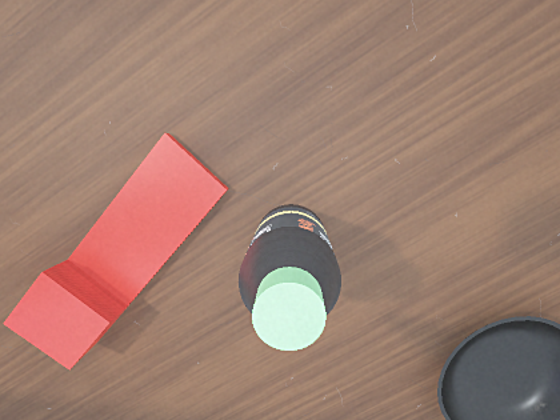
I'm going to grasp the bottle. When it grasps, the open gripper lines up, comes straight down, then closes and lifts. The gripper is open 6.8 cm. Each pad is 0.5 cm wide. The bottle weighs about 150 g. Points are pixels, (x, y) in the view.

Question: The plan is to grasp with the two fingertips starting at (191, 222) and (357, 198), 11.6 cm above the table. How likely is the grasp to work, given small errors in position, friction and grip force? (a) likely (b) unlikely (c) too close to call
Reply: b
